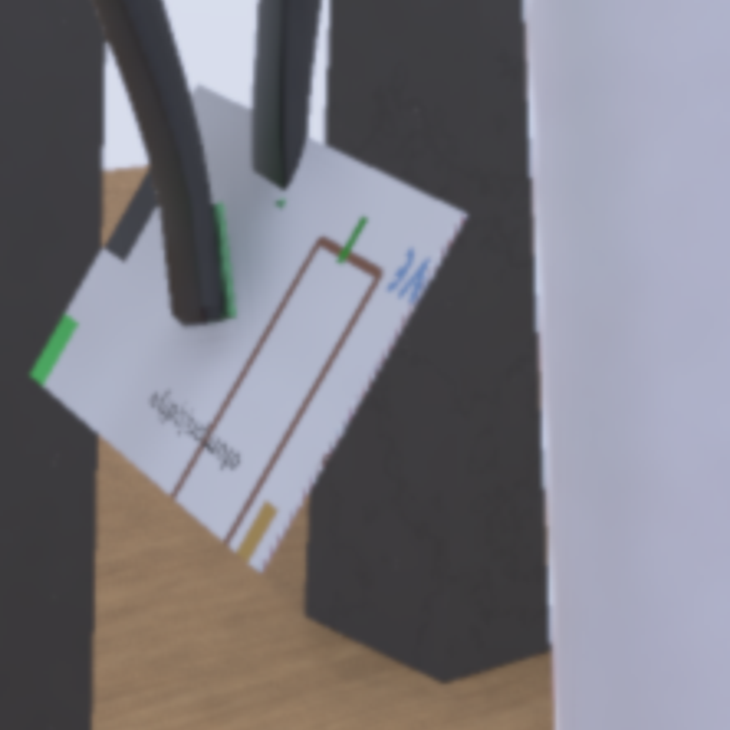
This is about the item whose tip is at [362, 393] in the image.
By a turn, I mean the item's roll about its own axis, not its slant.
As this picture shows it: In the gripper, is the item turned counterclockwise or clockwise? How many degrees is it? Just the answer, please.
30 degrees clockwise

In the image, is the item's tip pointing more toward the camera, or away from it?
Toward

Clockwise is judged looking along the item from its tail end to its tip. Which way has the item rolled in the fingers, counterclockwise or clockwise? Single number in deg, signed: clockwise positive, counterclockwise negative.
-30

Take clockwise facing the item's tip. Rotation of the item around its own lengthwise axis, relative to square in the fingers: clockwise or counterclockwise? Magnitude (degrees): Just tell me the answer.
30 degrees clockwise
